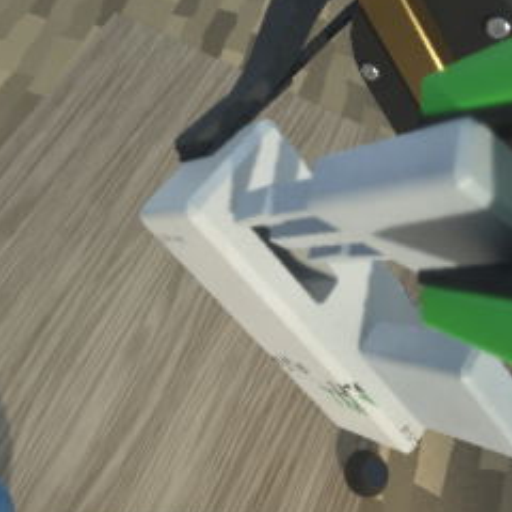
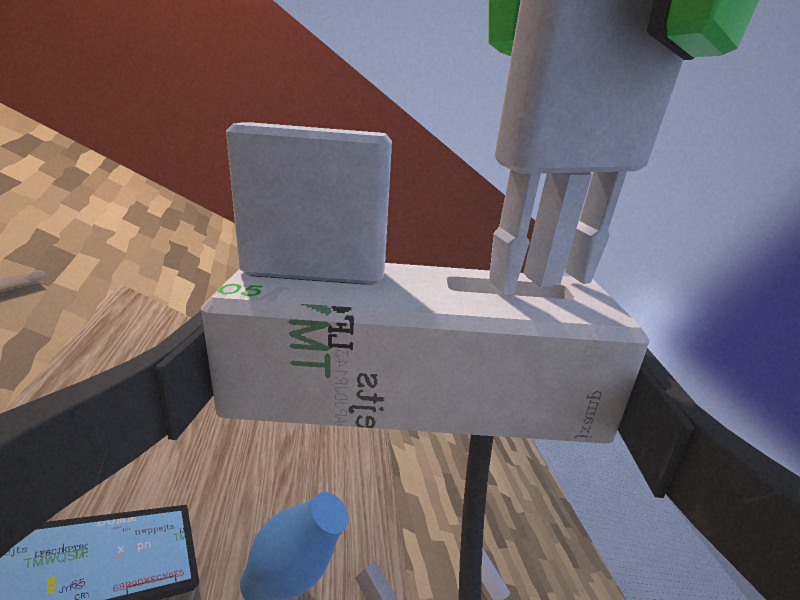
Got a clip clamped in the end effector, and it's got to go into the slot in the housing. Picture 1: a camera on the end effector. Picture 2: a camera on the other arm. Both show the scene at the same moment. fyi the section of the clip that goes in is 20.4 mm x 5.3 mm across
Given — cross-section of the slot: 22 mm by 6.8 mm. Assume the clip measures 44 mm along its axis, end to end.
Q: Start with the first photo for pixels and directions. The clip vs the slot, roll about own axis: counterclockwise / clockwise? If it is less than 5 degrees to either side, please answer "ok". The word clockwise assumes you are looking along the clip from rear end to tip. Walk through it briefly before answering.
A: Across its tip, its midline runs from [275, 244] to [283, 215]
Matched to the slot, that would run from [271, 241] to [287, 218]
So it's rolled about 22° counterclockwise
=> Counterclockwise
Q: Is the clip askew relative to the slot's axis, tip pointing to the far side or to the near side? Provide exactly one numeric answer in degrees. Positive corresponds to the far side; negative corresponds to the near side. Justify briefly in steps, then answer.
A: Tip at [279, 229]
30 mm back along its center line: [428, 210]
If it were straight, that would be at [419, 225]
The difference has a component of 10.0 px to the far side
At about 5.51 px/mm, that's 10.0 / 5.51 = 1.8 mm
Its rear end leans asin(1.8 / 30) = 3° that way, so its tip points to the near side
=> -3
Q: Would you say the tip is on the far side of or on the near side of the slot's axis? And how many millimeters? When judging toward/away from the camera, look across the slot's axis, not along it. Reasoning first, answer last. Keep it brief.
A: The first photo: tip at [279, 229], slot at [294, 251]
The second photo: tip at [540, 281], slot at [508, 287]
Let g be the gap along the axis, d the offset away from the first photo's camera, and s the offset downward in the first photo
s ≈ -3.6 mm
In the first photo it looks -2.5 mm out along the axis: 0.59 g + 0.8 d + 0.02 s = -2.5
In the second photo it looks 2.0 mm out along the axis: 0.93 g - 0.32 d + 0.19 s = 2.0
Solving: g = 1.5 mm, d = -4.1 mm
=> Near side, 4.1 mm
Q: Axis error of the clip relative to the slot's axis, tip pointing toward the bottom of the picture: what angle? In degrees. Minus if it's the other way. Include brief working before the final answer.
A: Tip at [279, 229]
30 mm back along its center line: [428, 210]
If it were straight, that would be at [419, 225]
The difference has a component of 15.4 px toward the top of the picture
At about 8.05 px/mm, that's 15.4 / 8.05 = 1.9 mm
Its rear end leans asin(1.9 / 30) = 4° that way, so its tip points toward the bottom of the picture
=> +4
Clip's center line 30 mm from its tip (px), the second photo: [589, 94]
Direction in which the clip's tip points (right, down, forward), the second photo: [-0.07, 0.86, 0.50]
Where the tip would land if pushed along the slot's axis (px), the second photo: [539, 289]
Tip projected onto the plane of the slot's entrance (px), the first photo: [275, 230]
